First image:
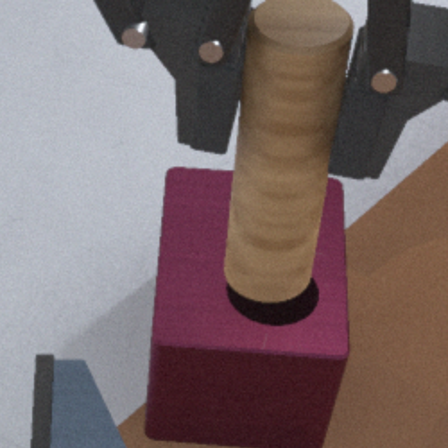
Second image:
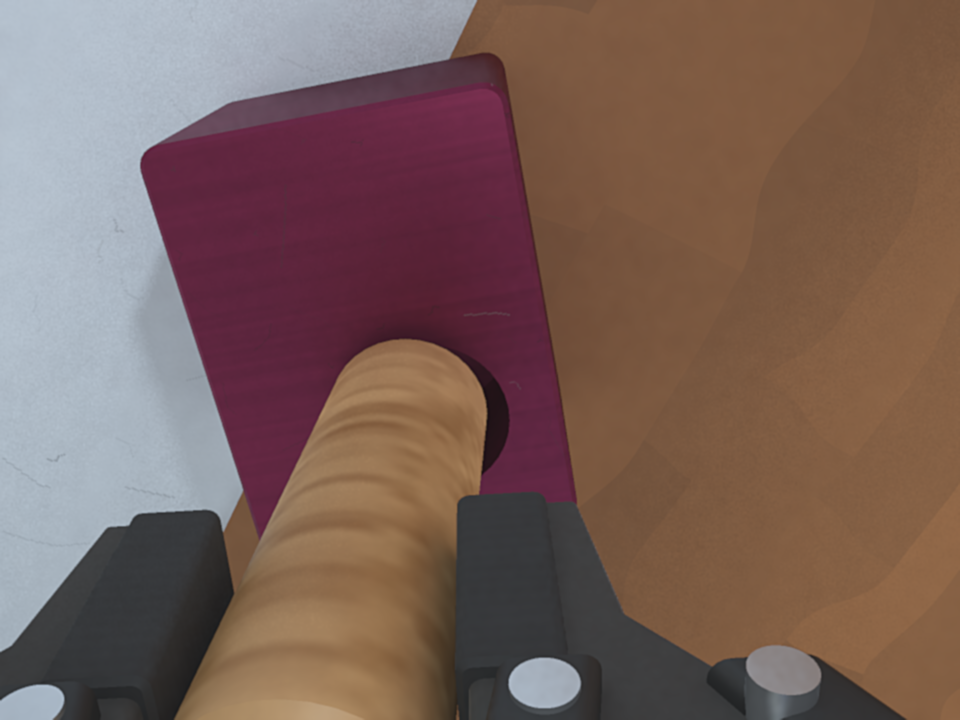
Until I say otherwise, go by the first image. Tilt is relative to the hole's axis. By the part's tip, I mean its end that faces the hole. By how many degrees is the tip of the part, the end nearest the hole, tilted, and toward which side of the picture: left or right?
2° to the right

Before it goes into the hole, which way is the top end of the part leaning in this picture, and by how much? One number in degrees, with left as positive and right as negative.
2°

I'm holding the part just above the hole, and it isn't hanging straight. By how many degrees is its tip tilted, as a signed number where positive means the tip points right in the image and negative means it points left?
2°

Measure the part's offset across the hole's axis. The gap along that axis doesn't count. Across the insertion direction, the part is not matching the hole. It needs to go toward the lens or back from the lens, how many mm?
Toward the lens, 2.9 mm.

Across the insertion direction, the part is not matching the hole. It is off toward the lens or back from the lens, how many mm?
Back from the lens, 2.9 mm.

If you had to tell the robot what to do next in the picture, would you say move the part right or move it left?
I'd say move it right.

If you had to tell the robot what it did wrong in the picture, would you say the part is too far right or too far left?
I'd say it's too far left.
